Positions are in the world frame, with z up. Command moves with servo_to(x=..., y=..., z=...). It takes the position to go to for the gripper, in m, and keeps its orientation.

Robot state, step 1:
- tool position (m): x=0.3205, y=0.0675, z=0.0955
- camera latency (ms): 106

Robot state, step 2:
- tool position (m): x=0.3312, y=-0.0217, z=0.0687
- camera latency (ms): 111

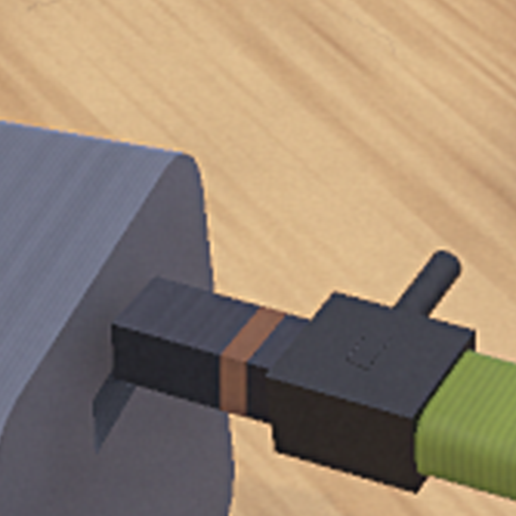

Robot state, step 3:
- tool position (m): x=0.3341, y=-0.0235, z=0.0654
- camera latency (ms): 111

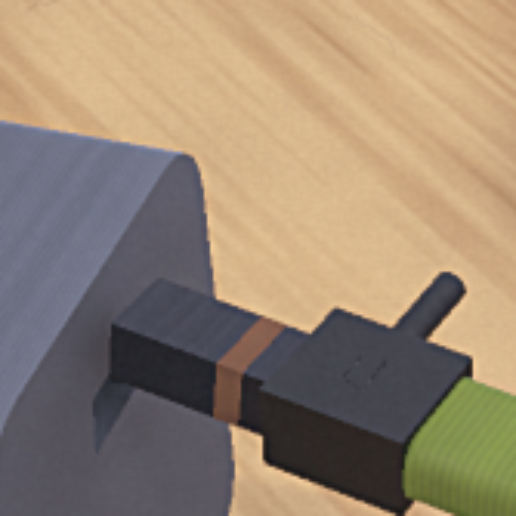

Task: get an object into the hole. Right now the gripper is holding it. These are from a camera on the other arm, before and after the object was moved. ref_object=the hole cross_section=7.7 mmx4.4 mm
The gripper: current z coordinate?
0.0654
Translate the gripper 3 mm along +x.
servo_to(x=0.3371, y=-0.0235, z=0.0654)
